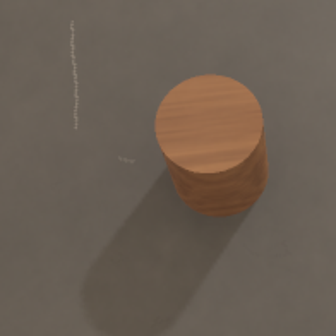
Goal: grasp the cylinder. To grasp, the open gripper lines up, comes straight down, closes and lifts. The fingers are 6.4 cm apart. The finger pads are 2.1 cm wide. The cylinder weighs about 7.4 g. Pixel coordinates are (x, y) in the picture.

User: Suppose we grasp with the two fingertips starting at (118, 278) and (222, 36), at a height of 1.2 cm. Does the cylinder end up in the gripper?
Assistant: Yes.
